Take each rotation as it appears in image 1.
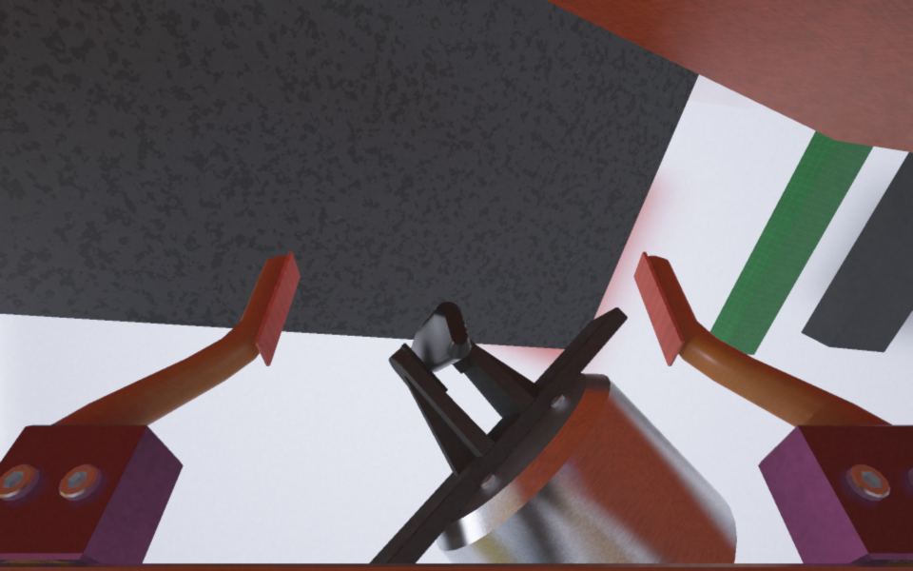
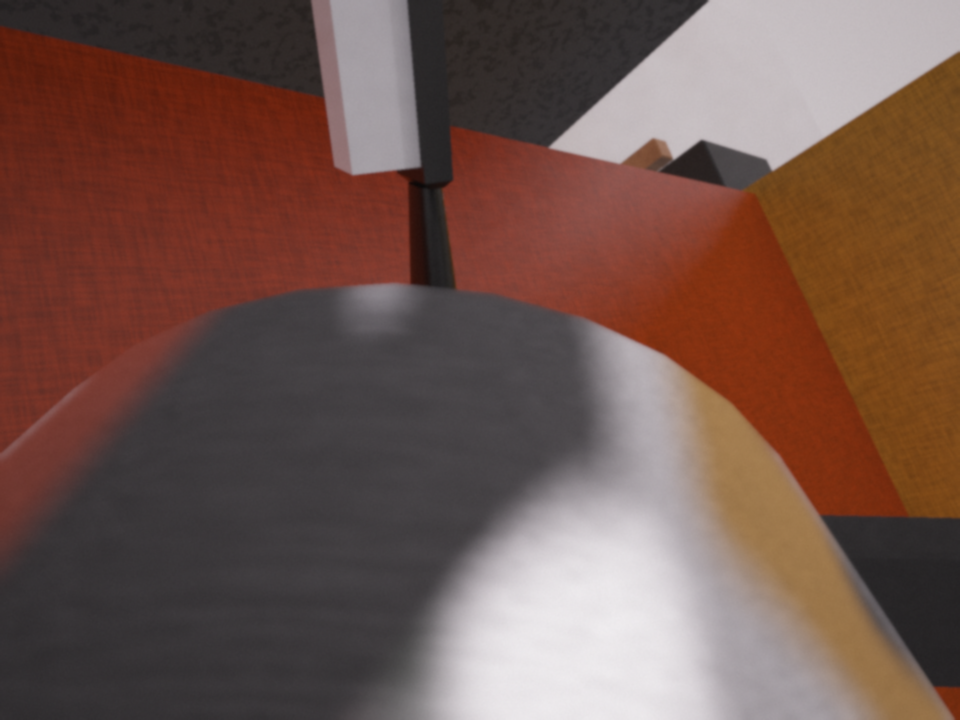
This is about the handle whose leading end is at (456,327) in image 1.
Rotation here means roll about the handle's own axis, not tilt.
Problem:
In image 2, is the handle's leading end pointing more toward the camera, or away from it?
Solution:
Away

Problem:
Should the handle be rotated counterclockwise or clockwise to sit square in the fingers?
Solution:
Counterclockwise
